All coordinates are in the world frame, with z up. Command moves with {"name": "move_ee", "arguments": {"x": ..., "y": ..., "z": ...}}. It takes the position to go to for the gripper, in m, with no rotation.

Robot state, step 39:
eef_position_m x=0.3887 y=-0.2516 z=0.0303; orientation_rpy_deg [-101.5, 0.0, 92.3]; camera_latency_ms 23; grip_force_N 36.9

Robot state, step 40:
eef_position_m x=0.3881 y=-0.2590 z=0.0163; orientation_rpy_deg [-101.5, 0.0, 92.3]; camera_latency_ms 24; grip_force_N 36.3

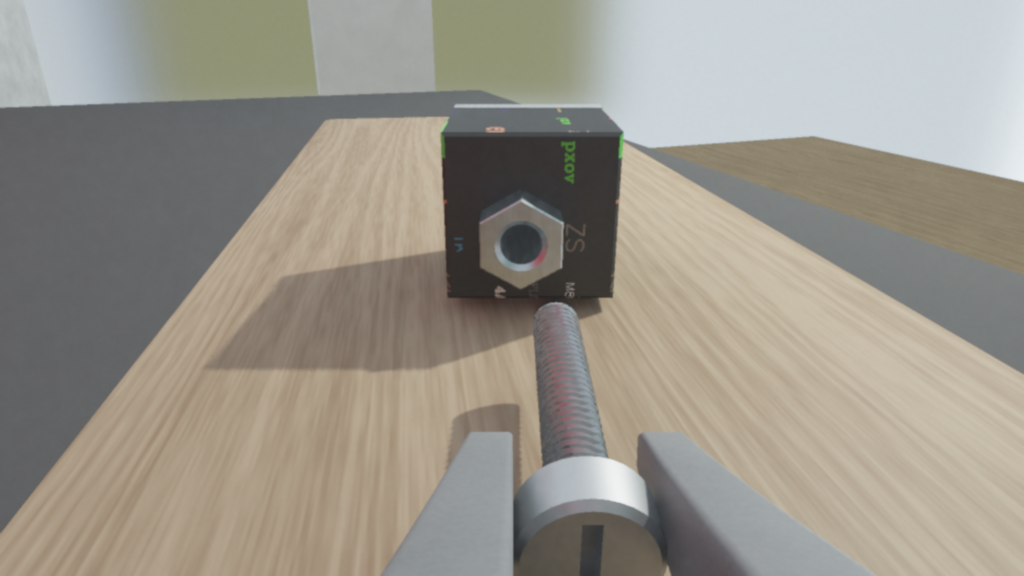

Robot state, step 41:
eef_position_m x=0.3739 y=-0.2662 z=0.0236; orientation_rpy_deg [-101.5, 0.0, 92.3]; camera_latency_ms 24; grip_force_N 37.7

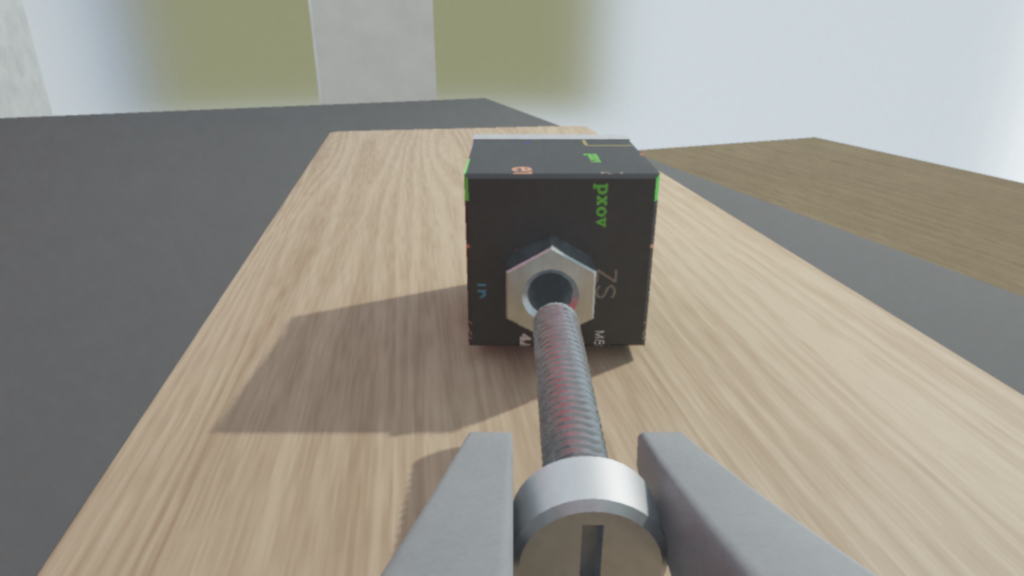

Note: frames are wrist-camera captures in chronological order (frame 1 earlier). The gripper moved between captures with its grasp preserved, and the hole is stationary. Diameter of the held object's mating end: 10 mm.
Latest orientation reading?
[-101.5, 0.0, 92.3]
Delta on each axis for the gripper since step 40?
x=-0.0142 y=-0.0072 z=0.0073
